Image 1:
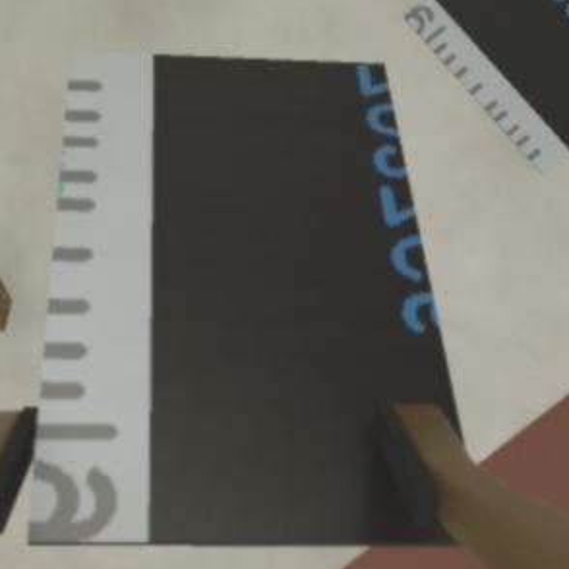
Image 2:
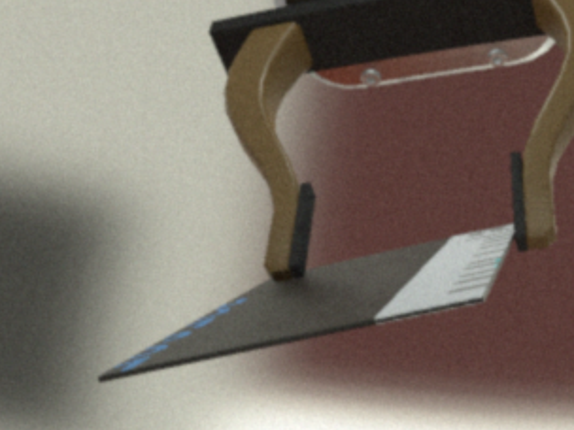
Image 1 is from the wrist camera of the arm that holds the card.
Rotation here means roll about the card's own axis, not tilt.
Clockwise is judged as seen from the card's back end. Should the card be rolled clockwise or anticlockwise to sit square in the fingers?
Anticlockwise
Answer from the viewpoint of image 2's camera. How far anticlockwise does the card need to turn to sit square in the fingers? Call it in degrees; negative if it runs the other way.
-5
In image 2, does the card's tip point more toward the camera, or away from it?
Toward
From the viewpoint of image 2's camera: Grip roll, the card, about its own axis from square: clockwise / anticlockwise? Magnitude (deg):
Anticlockwise, 5°
